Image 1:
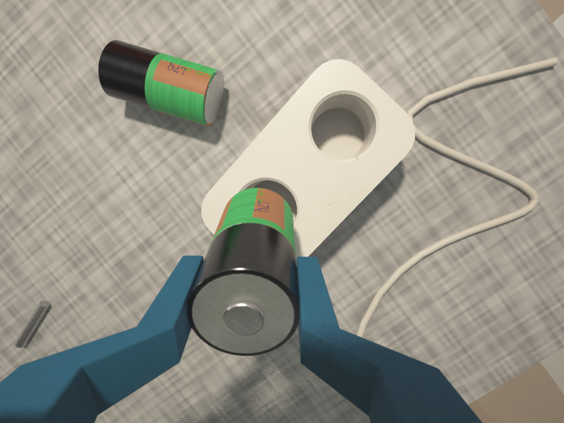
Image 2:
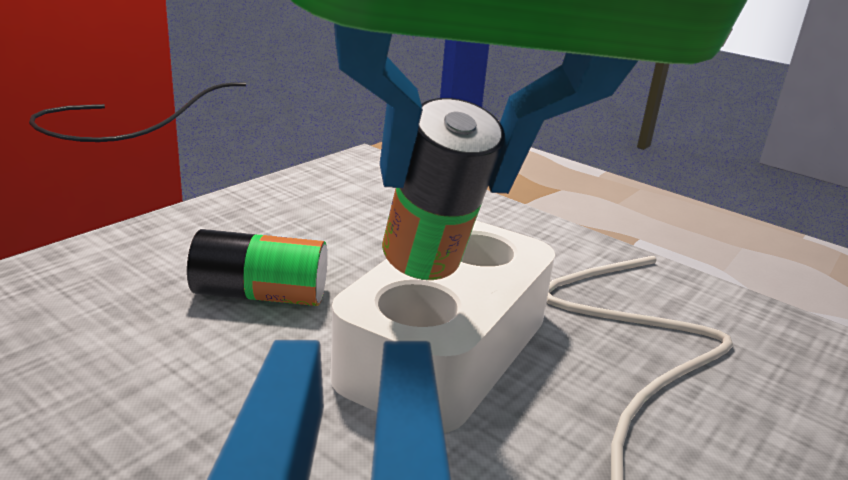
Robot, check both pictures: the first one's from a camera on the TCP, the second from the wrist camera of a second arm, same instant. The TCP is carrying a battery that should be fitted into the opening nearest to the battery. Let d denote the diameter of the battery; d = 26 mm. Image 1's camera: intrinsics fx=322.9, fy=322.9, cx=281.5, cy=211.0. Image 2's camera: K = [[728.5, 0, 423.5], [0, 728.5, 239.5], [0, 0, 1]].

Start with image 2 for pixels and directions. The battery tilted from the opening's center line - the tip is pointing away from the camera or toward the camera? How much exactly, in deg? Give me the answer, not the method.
away, 17°
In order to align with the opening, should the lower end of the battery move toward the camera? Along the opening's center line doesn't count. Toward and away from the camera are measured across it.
no
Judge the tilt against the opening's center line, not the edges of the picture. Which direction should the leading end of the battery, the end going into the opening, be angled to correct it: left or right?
right
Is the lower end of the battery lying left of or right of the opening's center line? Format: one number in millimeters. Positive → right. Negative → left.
-0.2
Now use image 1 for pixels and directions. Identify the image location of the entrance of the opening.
[266, 211]
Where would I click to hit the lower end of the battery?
[258, 220]
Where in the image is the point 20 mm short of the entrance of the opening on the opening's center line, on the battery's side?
[259, 217]
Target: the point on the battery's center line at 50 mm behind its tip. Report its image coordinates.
[243, 316]
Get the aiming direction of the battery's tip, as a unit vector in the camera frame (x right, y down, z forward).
[0.00, -0.42, 0.91]
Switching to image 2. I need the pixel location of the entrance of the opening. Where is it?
[418, 302]
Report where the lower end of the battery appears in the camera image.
[421, 250]
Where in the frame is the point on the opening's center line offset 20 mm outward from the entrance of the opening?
[422, 249]
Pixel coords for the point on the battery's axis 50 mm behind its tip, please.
[459, 124]
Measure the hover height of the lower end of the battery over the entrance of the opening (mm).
20.2 mm
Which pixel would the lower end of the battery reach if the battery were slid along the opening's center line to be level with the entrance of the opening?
[417, 303]
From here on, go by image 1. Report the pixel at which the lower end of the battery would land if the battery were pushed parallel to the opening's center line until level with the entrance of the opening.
[264, 213]
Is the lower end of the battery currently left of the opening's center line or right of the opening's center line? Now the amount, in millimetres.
left, 0.5 mm
